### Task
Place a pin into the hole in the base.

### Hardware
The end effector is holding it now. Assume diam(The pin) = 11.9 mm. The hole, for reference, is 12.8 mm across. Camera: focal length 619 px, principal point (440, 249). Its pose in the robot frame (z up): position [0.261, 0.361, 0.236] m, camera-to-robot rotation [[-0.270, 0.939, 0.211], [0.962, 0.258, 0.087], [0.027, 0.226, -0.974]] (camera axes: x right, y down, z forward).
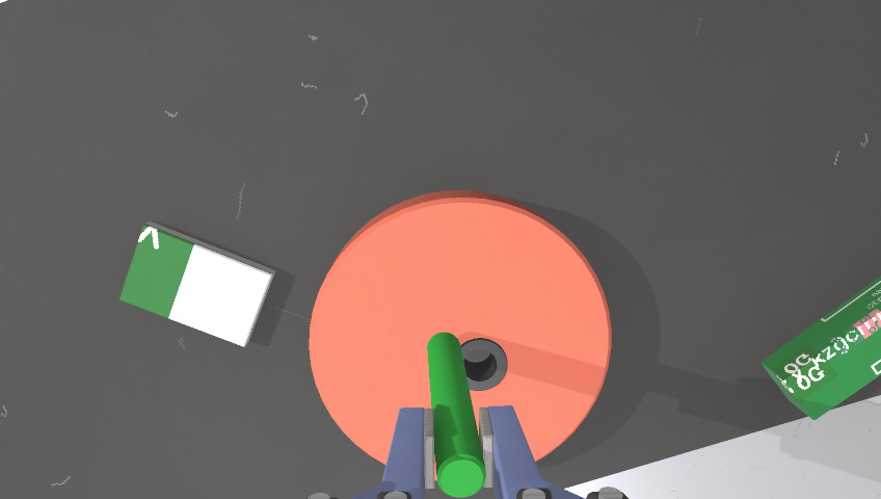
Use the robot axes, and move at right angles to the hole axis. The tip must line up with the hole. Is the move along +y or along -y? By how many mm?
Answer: 16 mm +y
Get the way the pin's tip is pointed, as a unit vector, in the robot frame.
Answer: [-0.02, -0.03, -1.00]
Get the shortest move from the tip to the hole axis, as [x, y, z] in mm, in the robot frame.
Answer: [5.9, 15.8, 0.0]
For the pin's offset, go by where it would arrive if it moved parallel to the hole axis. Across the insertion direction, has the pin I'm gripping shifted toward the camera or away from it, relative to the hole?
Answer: It has shifted toward the camera.
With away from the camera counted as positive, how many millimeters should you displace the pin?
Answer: 12 mm
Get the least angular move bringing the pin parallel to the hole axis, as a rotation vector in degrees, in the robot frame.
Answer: [2, -1, 0]
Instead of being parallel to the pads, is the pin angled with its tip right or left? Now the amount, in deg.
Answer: 2.2° left
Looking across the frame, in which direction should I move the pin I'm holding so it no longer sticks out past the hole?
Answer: To the right.
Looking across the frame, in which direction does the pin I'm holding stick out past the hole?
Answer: To the left.
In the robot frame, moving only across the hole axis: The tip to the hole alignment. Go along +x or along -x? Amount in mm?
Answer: 6 mm +x
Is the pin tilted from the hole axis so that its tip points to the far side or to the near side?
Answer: near side
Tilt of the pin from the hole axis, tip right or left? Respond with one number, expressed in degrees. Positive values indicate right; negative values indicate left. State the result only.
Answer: -1.1
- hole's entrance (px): (479, 365)
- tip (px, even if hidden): (443, 346)
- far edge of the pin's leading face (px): (445, 359)
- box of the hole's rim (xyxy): [462, 349, 496, 381]
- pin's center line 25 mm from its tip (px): (448, 378)
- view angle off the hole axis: 24.2°
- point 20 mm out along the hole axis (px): (485, 389)
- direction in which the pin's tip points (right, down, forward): [-0.05, -0.26, 0.97]
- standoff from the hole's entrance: 6 mm
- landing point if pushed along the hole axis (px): (443, 340)
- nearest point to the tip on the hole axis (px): (481, 372)
